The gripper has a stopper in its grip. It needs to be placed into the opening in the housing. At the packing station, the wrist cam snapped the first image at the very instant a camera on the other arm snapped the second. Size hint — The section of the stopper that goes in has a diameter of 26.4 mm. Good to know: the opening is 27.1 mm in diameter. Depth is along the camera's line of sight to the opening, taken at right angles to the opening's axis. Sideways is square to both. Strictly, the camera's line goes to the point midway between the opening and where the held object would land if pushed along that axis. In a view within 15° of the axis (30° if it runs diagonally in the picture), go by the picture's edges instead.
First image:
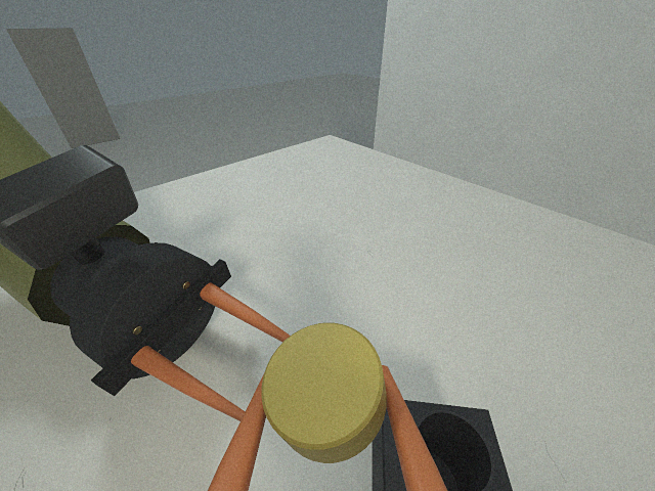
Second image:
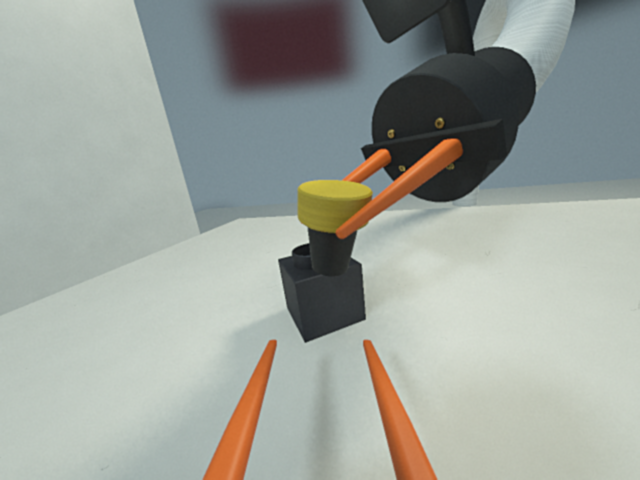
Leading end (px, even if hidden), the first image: (344, 424)
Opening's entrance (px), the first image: (452, 450)
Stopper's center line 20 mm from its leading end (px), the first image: (335, 406)
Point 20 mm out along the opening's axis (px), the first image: (468, 429)
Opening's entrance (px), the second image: (311, 248)
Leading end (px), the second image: (330, 266)
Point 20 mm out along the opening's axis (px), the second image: (307, 222)
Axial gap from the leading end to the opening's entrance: 2.3 mm
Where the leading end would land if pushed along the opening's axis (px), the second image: (330, 269)
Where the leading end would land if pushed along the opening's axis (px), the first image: (344, 426)
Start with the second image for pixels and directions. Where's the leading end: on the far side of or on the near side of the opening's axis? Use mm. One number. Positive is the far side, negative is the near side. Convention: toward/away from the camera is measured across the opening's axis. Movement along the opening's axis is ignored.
-40.4
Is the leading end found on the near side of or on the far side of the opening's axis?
Near side
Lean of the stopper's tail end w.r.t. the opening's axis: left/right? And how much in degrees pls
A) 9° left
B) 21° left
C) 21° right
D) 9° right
D
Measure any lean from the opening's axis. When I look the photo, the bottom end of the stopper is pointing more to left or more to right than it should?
left
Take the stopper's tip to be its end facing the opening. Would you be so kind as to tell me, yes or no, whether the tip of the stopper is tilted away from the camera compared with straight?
Yes
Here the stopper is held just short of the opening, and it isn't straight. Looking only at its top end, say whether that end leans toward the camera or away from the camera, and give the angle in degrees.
Toward the camera, 9°
